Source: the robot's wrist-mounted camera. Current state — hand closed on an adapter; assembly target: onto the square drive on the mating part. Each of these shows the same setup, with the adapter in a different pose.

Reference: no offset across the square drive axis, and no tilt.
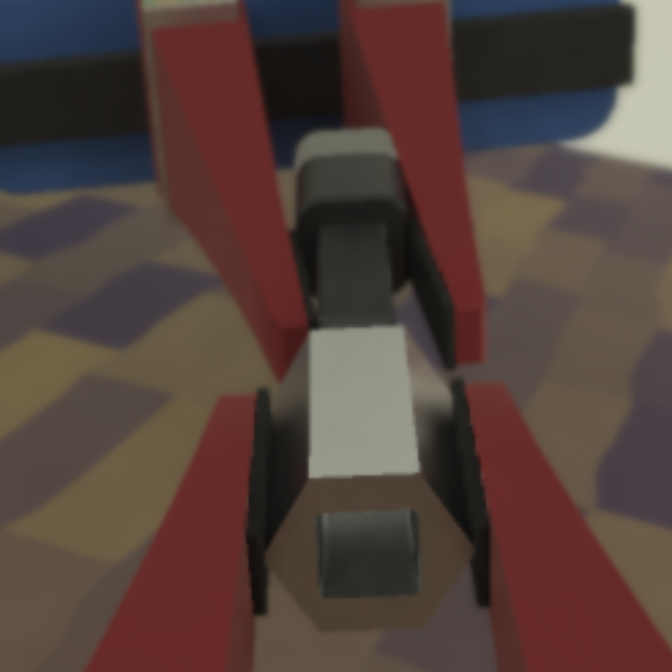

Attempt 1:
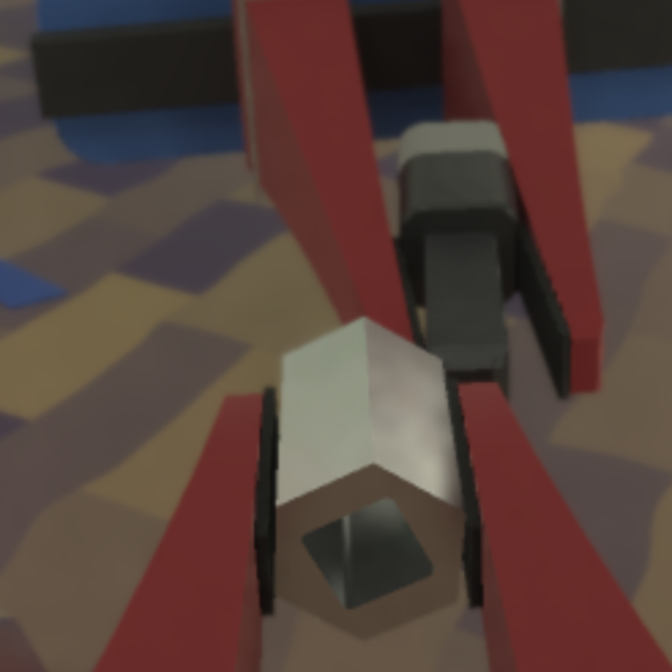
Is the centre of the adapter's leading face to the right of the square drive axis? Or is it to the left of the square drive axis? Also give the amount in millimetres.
12.3 mm left
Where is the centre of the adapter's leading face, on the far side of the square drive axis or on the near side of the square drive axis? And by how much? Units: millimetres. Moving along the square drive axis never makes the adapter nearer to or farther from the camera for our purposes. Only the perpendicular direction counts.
0.2 mm to the far side
